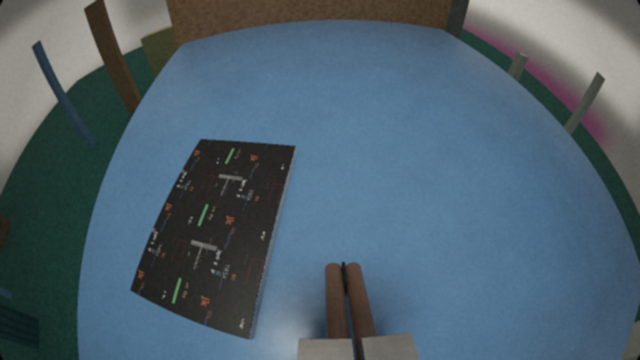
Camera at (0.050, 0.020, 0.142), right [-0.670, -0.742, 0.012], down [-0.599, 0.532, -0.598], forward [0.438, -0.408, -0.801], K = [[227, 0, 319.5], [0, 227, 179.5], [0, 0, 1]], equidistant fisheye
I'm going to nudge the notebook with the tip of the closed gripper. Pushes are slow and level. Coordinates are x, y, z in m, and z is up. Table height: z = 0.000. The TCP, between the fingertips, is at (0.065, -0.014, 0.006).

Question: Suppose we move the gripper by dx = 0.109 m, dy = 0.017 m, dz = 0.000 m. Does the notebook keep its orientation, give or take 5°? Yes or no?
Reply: No
